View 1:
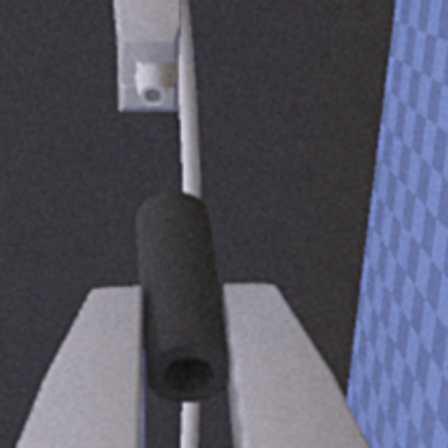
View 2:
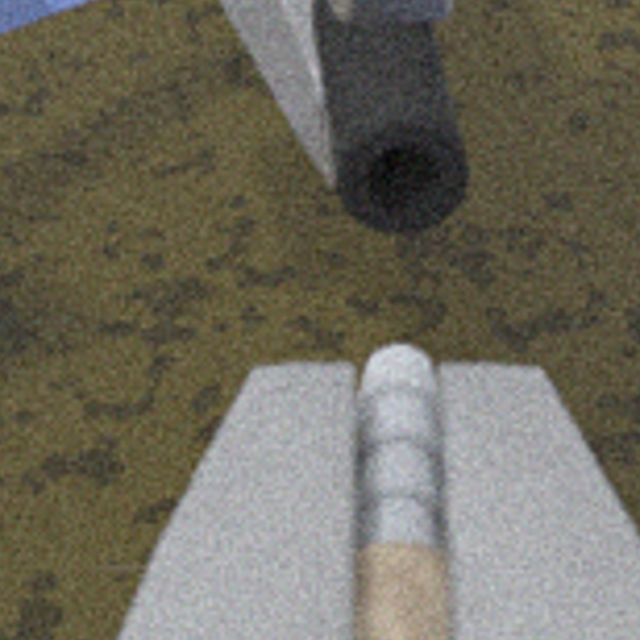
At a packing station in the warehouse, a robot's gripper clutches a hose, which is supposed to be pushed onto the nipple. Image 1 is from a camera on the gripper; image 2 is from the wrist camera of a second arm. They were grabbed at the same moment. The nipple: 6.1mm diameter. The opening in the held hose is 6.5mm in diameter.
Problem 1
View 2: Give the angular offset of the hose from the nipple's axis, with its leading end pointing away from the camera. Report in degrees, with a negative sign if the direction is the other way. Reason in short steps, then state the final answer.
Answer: Leading end at (403, 179)
20 mm back along its center line: (380, 68)
If it were straight, that would be at (404, 60)
The difference has a component of 7.8 px away from the camera
At about 9.6 px/mm, that's 7.8 / 9.6 = 0.8 mm
Its rear end leans asin(0.8 / 20) = 2° that way, so its leading end points towards the camera
Answer: -2

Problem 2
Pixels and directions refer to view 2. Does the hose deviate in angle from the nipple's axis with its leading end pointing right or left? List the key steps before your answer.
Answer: Leading end at (403, 179)
20 mm back along its center line: (380, 68)
If it were straight, that would be at (404, 60)
The difference has a component of 24.4 px left
At about 11.06 px/mm, that's 24.4 / 11.06 = 2.2 mm
Its rear end leans asin(2.2 / 20) = 6° that way, so its leading end points right
Answer: right

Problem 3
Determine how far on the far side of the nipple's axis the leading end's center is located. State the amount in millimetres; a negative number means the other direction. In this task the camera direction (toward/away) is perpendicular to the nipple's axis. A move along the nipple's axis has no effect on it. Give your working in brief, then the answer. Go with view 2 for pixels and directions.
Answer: View 2: leading end at (403, 179), nipple at (399, 372)
View 1: leading end at (172, 218), nipple at (153, 95)
Let g be the gap along the axis, d the offset away from view 2's camera, and s the offset to the right in view 2
s ≈ 0.1 mm
In view 2 it looks 15.8 mm out along the axis: 0.61 g - 0.79 d = 15.8
In view 1 it looks 2.8 mm across the axis (right is positive): 1.0 d - 0.01 s = 2.8
Solving: g = 29.5 mm, d = 2.8 mm
Answer: 2.8
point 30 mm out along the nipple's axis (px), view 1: (154, 220)
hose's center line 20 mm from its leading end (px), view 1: (182, 310)
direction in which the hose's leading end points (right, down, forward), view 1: [-0.04, -0.59, 0.80]
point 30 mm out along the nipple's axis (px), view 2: (402, 147)
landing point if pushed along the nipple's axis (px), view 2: (400, 403)
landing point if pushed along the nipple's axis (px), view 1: (169, 96)
